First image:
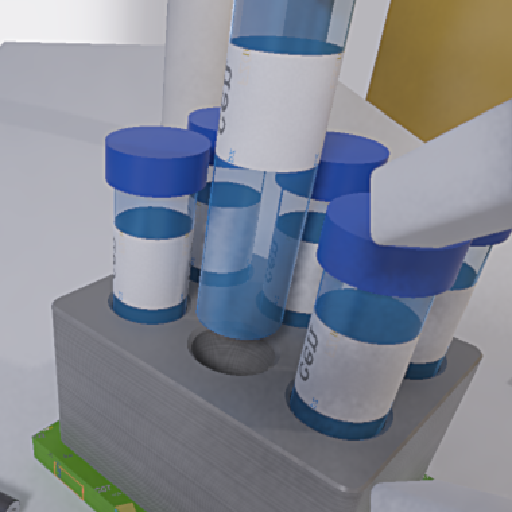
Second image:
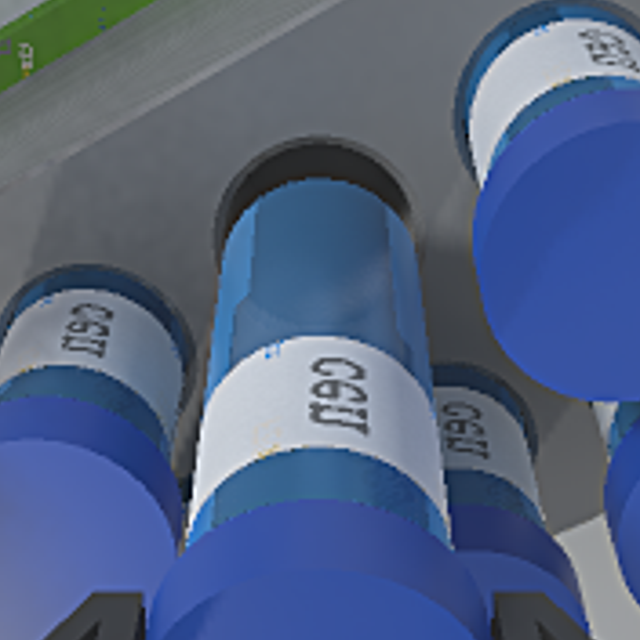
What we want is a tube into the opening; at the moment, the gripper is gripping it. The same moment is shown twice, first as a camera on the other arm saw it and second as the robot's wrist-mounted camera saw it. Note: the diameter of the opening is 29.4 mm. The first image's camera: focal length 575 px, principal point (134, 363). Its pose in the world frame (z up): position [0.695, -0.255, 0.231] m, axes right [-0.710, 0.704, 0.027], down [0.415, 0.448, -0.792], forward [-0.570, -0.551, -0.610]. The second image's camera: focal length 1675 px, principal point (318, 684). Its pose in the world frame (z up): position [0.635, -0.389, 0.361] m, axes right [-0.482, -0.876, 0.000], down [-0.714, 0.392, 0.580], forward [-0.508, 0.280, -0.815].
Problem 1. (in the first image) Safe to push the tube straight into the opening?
Yes. It's lined up and straight, so slide it straight in.
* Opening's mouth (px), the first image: (233, 346)
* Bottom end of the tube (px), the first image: (238, 317)
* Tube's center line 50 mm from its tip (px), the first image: (264, 169)
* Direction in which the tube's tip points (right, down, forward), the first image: [-0.04, 0.79, 0.61]
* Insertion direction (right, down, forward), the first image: [-0.03, 0.79, 0.61]
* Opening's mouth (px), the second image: (319, 242)
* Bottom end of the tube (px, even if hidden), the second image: (319, 272)
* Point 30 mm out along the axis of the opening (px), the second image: (319, 321)
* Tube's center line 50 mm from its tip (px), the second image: (319, 430)
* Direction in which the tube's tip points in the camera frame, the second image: [0.00, -0.59, 0.81]
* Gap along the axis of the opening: 12.1 mm
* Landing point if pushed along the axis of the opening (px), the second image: (319, 242)
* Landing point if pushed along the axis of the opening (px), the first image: (233, 346)

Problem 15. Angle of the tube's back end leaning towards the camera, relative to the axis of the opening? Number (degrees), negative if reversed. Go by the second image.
-1
